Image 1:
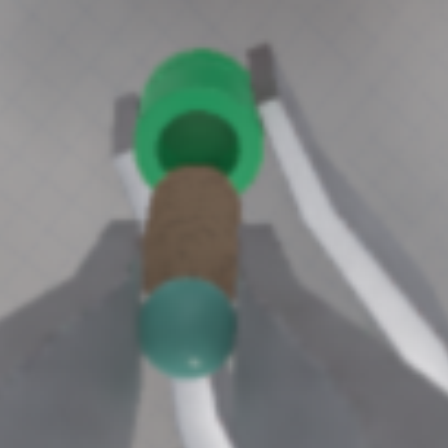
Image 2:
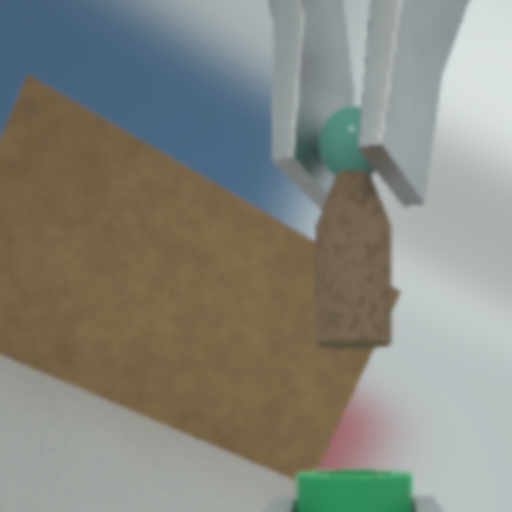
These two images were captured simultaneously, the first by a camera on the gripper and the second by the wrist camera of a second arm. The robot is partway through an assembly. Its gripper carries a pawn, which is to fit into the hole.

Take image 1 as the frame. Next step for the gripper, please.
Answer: It's lined up and straight, so push it straight in.
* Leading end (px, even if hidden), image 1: [195, 208]
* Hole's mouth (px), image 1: [198, 150]
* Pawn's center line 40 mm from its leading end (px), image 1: [186, 340]
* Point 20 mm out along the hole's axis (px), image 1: [195, 196]
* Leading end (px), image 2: [354, 345]
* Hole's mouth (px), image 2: [354, 472]
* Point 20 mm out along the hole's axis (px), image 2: [354, 368]
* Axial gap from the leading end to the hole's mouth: 24.3 mm
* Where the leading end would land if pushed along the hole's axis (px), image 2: [354, 472]
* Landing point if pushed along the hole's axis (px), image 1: [198, 150]
